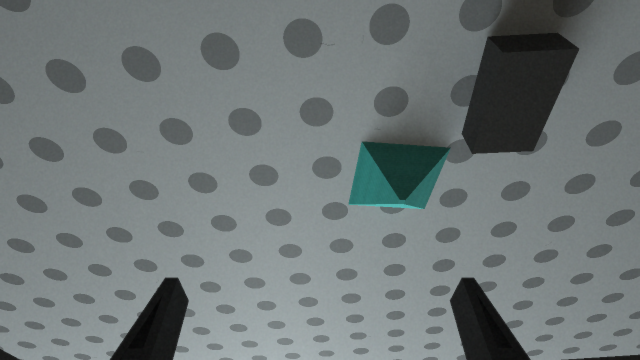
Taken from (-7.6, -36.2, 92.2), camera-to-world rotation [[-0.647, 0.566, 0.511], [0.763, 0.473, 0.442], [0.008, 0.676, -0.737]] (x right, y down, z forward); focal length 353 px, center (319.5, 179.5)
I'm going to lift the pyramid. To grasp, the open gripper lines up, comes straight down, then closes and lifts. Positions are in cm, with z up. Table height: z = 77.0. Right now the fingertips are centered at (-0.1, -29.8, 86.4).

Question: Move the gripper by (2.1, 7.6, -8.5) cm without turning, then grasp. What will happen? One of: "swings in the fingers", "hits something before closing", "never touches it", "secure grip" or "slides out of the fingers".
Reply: never touches it
